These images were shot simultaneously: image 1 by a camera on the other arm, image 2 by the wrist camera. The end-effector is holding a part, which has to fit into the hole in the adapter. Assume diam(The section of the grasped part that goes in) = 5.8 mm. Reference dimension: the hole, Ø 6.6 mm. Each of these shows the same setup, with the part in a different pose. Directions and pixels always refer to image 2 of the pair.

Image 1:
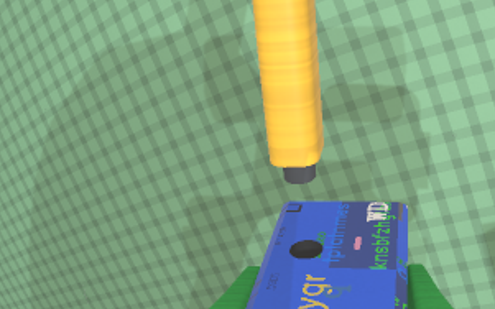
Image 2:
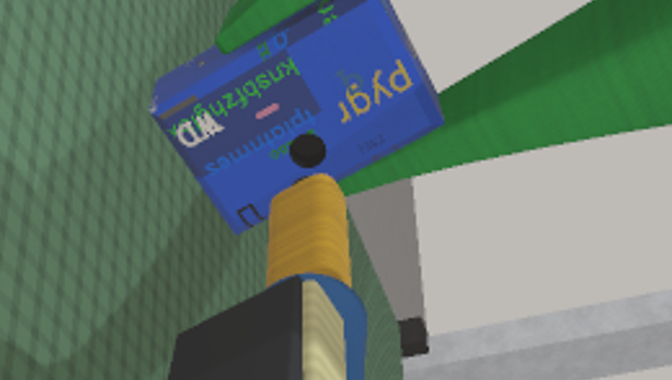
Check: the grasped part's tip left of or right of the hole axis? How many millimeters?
0 mm
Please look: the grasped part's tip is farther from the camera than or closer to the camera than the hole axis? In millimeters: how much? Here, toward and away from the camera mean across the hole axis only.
0 mm
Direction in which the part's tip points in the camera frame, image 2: [-0.01, -0.64, 0.77]

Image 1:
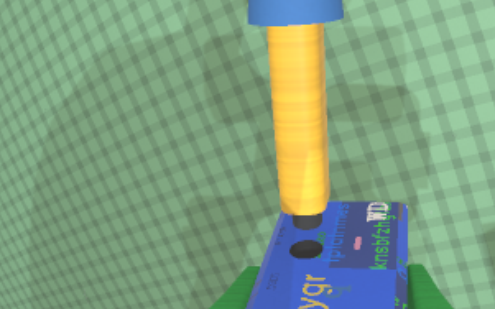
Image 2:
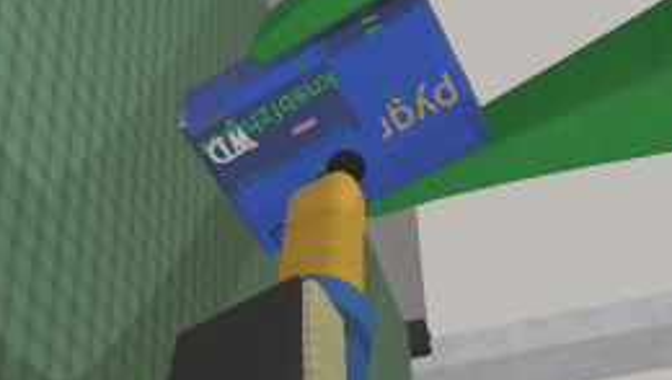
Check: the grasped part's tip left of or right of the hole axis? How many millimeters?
Left, 3 mm
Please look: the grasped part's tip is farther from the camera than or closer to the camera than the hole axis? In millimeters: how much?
Farther, 2 mm
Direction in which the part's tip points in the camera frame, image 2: [0.04, -0.65, 0.76]
